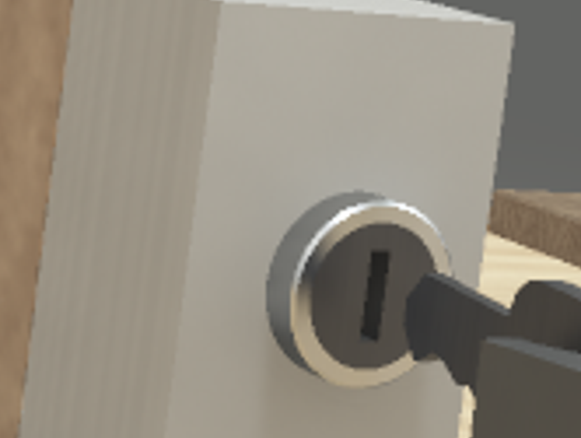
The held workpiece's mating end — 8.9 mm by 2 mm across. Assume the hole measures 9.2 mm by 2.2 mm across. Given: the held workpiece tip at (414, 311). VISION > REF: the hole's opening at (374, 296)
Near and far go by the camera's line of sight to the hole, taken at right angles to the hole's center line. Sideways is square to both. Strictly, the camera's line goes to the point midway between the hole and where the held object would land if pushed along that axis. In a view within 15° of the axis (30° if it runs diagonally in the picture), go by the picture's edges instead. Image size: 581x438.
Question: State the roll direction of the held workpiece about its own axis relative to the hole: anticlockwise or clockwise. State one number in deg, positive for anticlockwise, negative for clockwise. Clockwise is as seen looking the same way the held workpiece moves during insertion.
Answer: 1
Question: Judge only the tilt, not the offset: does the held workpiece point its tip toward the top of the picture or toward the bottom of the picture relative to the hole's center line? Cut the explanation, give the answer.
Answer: Up
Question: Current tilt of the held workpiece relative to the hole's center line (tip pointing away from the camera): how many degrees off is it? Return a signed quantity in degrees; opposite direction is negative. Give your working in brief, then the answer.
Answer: If it were straight, the held workpiece would be seen about 36° from end-on
It's seen about 31° from end-on
Its rear end leans 36 - 31 = 5° nearer to the camera, so its tip points further from the camera
Answer: 5
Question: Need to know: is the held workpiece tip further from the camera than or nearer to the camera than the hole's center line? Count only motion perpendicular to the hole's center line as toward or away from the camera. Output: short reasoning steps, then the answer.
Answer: Tip at (414, 311), hole at (374, 296)
Gap along the axis ≈ 8.3 mm
Pushed straight in, it lands at (369, 291)
Its miss has a component of 6.9 px nearer to the camera
Scale that way ≈ 8.33 px/mm
Offset = 6.9 / 8.33 = 0.8 mm
Answer: Nearer
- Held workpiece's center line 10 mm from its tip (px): (461, 337)
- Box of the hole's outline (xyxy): [359, 250, 390, 341]
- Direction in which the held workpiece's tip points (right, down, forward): [-0.41, -0.15, 0.90]
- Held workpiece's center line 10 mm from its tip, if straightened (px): (471, 335)
